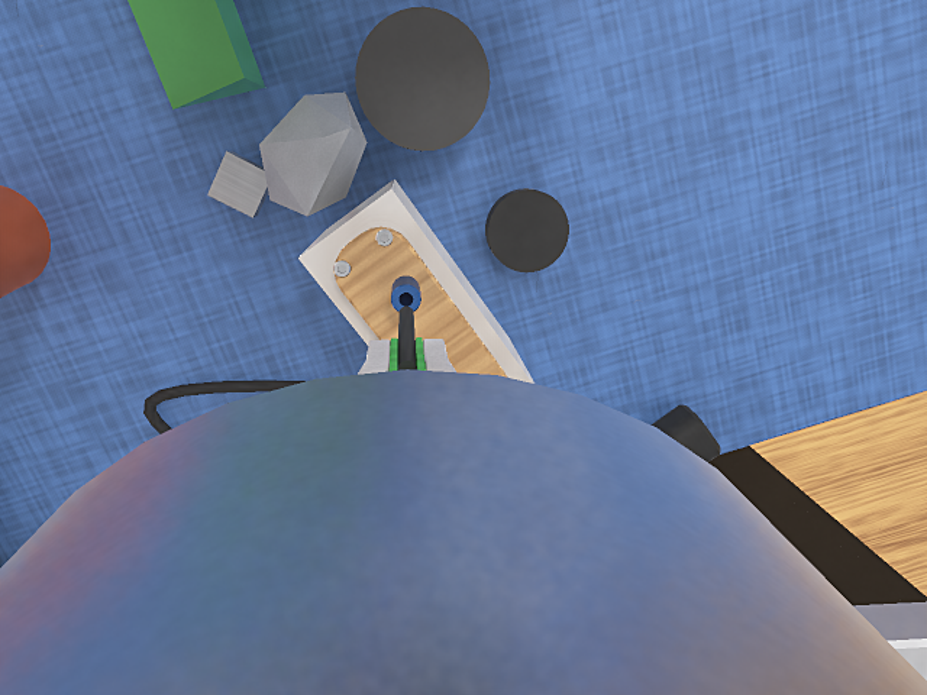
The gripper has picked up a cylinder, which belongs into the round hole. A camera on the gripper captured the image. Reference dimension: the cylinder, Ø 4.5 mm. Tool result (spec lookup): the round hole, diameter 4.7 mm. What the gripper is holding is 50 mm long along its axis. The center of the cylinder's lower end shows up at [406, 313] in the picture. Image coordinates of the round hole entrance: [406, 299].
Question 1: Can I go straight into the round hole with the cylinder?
Yes. It's lined up and straight, so guide it straight in.
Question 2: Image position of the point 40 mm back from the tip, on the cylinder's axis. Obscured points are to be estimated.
[407, 356]
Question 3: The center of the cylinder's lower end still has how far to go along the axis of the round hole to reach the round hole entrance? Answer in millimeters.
Unclear when looking along the axis: roughly 0 to 23 mm. A look from the side would help.
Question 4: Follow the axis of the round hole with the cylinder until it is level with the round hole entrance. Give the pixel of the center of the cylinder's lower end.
[406, 299]
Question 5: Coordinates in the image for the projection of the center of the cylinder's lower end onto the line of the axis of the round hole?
[406, 313]
